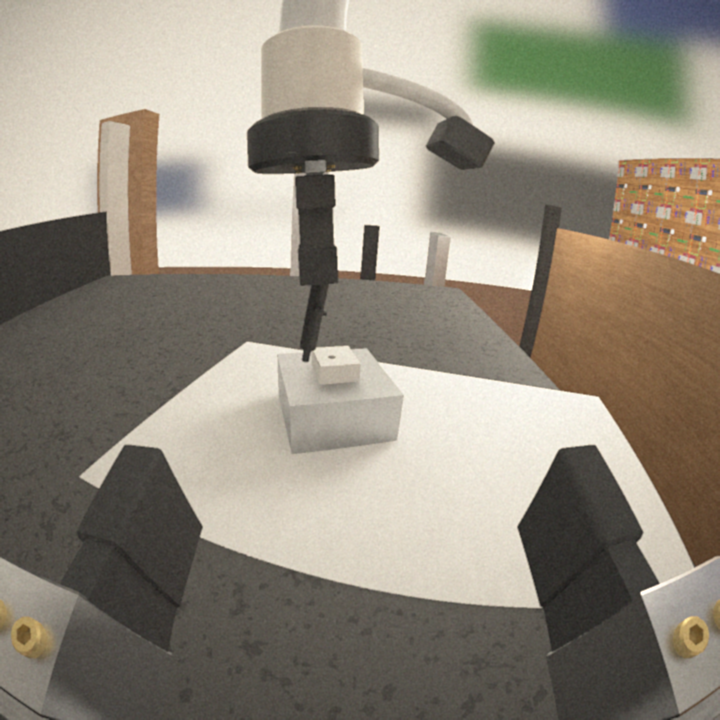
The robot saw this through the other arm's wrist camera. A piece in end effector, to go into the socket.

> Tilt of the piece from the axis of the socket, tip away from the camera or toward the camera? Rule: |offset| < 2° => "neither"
Away
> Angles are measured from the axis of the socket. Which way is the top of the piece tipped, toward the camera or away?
toward
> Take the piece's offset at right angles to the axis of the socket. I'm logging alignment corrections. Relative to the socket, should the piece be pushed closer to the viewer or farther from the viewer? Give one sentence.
It should be pushed farther from the viewer.
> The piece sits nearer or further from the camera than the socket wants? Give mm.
Nearer, 13 mm.
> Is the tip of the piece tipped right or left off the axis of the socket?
Left
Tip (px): (305, 360)
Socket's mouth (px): (331, 357)
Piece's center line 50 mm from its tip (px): (317, 299)
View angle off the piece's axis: 59°
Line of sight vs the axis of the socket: 66°
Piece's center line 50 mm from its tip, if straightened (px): (306, 295)
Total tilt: 11°
